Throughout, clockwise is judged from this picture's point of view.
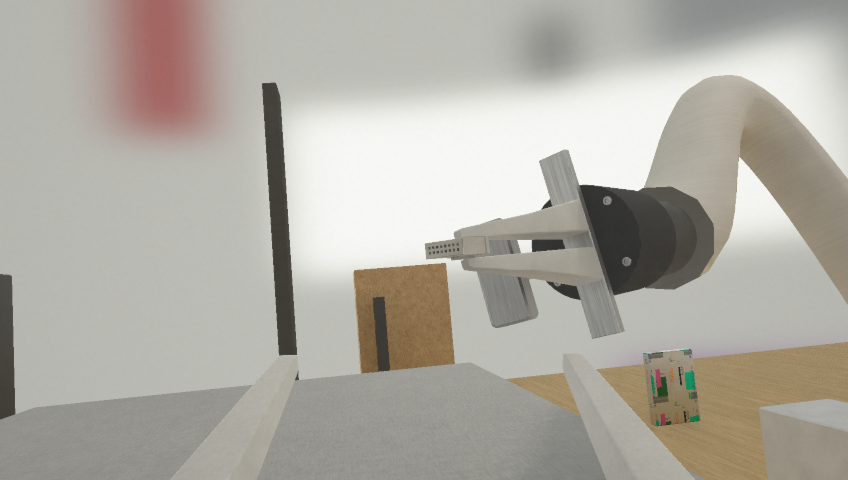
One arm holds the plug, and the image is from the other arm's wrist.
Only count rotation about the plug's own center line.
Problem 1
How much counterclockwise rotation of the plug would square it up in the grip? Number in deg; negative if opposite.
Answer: 10.7
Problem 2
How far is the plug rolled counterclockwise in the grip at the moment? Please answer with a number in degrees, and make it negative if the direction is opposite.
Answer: -10.7
